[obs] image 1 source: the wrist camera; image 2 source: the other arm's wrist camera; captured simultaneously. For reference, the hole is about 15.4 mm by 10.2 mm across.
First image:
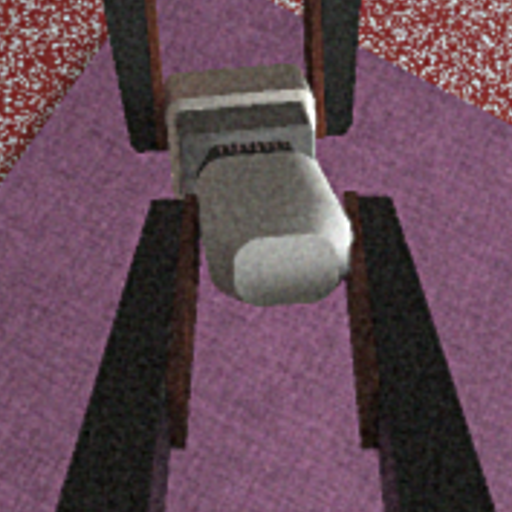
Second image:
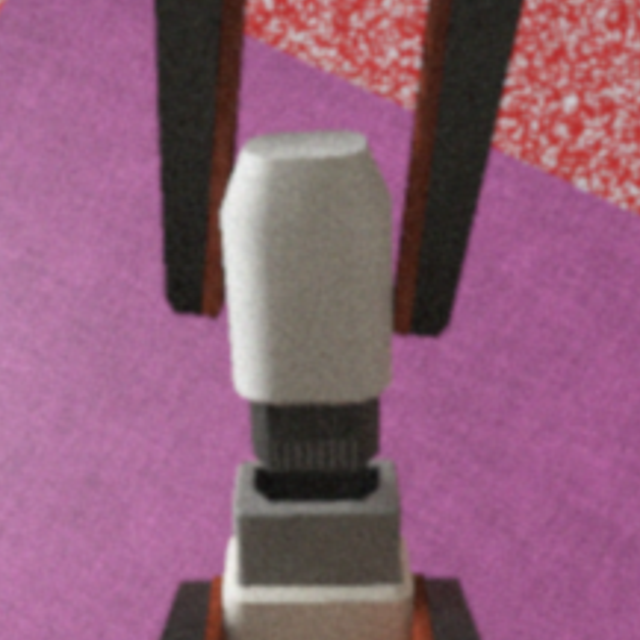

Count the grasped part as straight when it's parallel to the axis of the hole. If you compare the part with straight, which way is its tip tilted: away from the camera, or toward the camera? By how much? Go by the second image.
Away from the camera, 6 degrees
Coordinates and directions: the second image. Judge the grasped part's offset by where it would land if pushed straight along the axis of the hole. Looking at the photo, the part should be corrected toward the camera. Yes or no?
No
